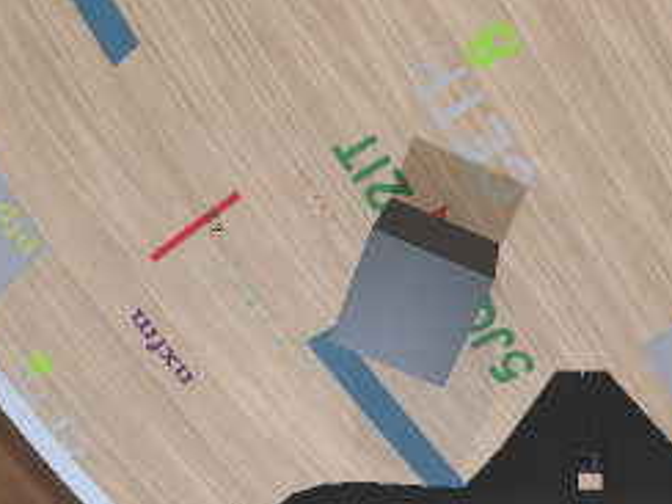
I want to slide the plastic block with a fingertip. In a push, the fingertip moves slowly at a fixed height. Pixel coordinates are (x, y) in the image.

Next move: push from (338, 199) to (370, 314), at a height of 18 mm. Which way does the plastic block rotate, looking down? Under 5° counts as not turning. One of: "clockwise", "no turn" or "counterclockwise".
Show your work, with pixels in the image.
In the image, it goes mostly down.
The center of mass is at (415, 291).
The push's line passes left of the center of mass.
Pushing down, left of the center of mass, turns it counterclockwise.
Answer: counterclockwise
